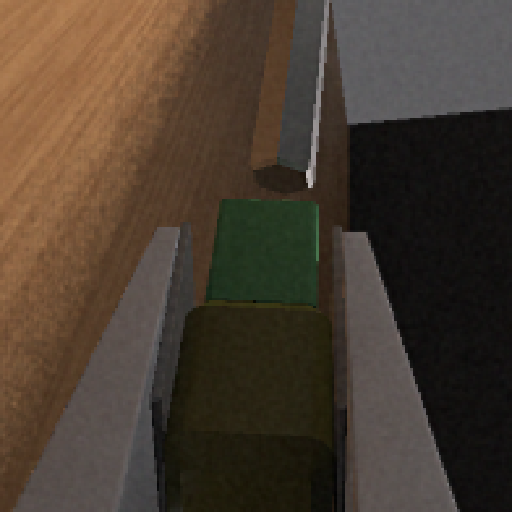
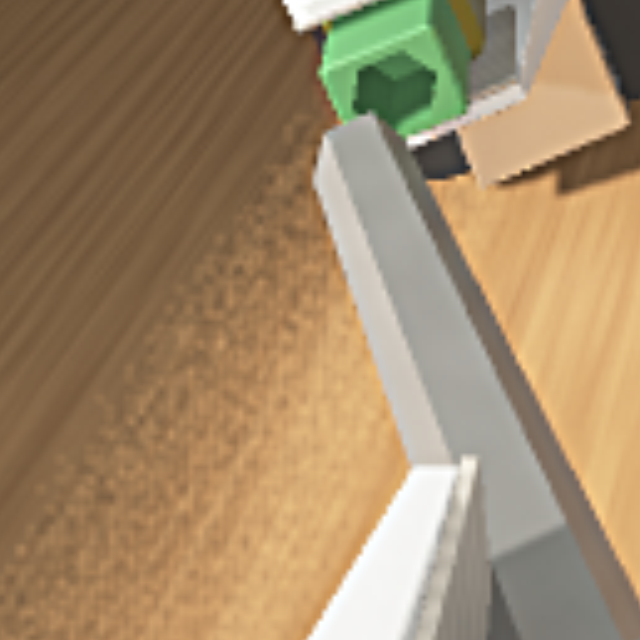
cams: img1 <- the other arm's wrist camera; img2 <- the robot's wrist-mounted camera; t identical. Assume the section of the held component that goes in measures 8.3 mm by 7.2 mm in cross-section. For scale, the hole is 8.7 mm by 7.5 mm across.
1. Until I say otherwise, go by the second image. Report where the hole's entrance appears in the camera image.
(395, 92)
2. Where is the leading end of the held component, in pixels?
(358, 156)
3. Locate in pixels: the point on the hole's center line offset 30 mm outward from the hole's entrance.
(370, 302)
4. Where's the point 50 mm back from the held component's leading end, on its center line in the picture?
(495, 480)
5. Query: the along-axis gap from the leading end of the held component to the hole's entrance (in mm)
9.7 mm
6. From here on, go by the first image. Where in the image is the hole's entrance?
(269, 238)
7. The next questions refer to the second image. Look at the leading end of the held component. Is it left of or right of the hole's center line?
left
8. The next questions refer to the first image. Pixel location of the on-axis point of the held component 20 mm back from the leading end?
(299, 32)
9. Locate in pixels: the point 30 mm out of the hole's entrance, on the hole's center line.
(285, 44)
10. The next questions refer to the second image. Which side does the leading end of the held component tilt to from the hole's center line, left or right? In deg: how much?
left, 12°
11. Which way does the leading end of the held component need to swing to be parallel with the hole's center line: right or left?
right
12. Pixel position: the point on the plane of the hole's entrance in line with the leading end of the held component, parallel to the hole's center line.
(367, 98)
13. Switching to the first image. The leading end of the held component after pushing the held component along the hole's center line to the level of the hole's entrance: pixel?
(275, 256)
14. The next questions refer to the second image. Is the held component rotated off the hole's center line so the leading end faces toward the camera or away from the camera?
away
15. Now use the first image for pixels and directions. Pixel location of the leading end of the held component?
(281, 179)
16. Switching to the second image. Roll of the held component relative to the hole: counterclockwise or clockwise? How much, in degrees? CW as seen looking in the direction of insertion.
clockwise, 6°
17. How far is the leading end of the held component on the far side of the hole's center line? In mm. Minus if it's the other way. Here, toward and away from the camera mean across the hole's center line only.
0.7
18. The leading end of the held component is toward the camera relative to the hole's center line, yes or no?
no
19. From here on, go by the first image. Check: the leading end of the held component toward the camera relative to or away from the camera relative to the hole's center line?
away
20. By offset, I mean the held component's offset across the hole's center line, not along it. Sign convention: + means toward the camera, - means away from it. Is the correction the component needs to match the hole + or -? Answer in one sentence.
The correction is +.
